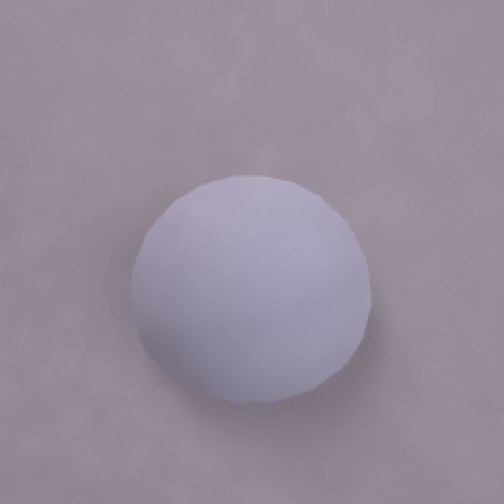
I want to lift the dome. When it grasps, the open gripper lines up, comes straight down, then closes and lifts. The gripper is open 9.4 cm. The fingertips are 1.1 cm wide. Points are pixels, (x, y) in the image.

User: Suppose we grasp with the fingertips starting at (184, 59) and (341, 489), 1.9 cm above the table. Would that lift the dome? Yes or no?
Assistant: No
